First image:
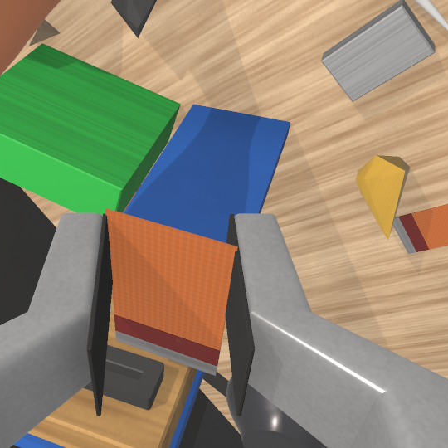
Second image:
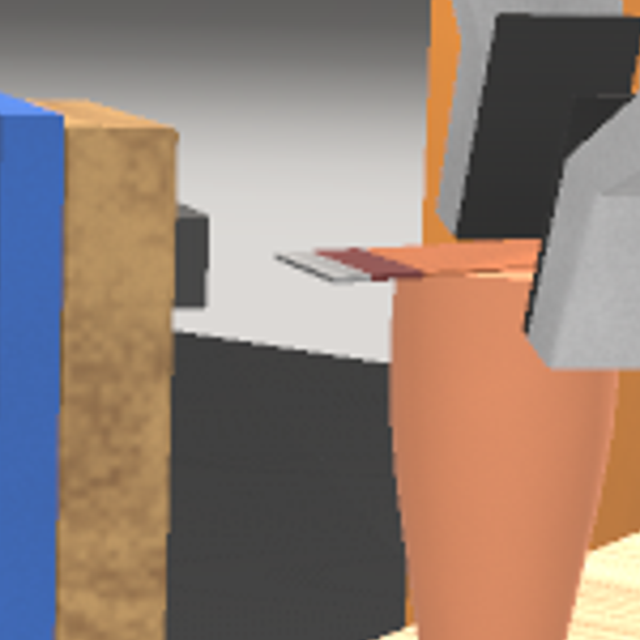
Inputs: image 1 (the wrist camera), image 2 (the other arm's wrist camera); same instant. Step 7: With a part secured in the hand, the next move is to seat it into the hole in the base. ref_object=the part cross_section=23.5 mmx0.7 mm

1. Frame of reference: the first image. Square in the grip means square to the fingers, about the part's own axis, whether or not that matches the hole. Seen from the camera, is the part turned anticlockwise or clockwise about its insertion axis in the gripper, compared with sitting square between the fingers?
Clockwise
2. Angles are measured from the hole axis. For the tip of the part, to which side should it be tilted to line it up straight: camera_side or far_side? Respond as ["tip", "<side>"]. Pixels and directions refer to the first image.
["tip", "camera_side"]
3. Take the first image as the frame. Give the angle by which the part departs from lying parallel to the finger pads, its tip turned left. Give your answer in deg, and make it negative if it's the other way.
0
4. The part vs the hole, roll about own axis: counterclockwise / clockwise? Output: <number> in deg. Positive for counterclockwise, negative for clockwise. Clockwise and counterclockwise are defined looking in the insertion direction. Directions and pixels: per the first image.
-1
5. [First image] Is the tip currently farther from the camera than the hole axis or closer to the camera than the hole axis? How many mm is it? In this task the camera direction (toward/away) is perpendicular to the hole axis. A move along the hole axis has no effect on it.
Closer, 7.6 mm
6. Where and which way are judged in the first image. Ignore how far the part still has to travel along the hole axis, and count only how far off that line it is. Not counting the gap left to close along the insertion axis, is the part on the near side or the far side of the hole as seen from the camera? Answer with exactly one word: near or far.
near
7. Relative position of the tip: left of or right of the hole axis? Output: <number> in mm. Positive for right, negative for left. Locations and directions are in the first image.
16.5
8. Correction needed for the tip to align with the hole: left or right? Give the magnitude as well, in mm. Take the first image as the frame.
Left, 16.5 mm
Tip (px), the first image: (165, 356)
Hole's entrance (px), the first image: (93, 359)
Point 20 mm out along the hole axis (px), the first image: (86, 307)
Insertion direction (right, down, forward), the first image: [0.00, 0.74, 0.67]
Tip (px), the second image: (302, 267)
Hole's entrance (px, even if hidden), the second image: (171, 243)
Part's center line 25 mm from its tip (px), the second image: (518, 254)
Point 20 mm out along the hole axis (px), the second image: (334, 242)
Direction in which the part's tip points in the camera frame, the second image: [-0.98, 0.06, -0.20]
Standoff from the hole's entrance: 10.3 mm
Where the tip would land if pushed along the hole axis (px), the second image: (212, 268)
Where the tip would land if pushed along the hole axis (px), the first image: (164, 381)
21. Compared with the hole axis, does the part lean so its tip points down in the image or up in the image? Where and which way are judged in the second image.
Down
